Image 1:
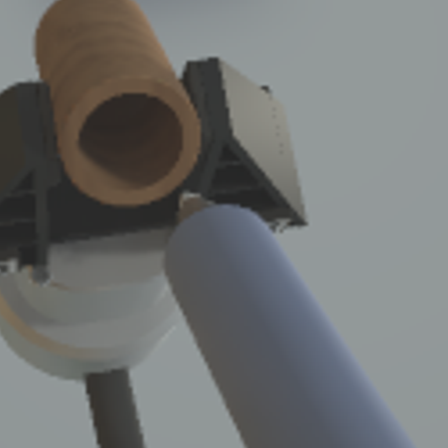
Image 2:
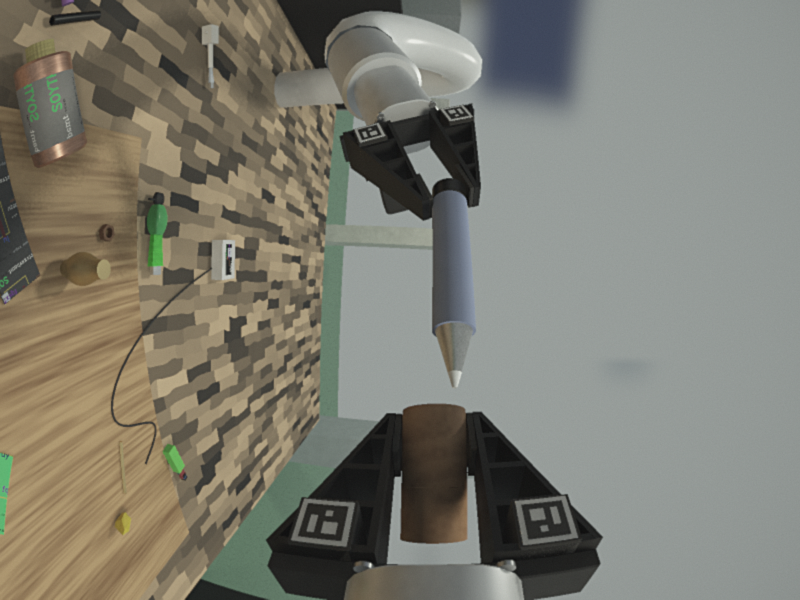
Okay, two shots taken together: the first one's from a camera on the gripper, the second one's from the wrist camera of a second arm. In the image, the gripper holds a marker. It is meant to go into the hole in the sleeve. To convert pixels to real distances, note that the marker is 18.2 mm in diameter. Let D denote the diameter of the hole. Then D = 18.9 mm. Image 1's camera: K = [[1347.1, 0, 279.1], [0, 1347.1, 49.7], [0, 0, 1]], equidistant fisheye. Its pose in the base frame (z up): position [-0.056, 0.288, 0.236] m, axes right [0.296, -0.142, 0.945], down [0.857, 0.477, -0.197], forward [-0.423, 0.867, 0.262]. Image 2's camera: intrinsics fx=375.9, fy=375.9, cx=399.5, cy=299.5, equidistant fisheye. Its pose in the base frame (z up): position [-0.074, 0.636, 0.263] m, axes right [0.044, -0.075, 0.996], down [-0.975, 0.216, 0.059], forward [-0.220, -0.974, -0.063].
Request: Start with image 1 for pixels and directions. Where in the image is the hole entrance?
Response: [130, 142]
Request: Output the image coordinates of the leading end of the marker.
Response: [186, 196]
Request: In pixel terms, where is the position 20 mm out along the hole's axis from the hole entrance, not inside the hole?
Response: [150, 191]
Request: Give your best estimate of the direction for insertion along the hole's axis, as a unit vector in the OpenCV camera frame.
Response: [-0.26, -0.34, 0.91]
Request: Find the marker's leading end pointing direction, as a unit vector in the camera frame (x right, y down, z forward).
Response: [-0.28, -0.30, 0.91]
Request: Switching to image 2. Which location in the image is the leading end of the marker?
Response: [454, 387]
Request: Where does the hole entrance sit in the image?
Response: [434, 410]
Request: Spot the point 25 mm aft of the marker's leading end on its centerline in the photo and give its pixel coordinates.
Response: [453, 329]
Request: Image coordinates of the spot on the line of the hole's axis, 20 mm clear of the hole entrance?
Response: [433, 363]
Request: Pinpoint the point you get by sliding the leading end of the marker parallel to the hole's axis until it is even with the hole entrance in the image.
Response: [455, 405]
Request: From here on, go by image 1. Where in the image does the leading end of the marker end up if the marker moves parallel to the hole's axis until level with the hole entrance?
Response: [178, 180]
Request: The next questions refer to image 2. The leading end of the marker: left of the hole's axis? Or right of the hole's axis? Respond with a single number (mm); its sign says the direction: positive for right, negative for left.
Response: 8
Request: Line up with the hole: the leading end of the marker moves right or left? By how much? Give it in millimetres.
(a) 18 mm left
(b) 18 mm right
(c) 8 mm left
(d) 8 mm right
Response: c
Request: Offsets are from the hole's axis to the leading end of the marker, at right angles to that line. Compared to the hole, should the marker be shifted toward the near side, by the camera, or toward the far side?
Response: Toward the far side, 8 mm.
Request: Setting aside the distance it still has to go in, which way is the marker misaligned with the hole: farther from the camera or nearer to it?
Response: Nearer
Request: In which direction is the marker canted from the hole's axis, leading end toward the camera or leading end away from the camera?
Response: Toward
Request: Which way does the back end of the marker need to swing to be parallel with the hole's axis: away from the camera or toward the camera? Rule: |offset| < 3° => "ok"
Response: ok
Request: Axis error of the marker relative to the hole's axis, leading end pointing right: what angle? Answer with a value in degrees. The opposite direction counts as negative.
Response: -2
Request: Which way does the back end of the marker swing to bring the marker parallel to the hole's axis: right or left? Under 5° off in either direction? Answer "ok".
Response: ok
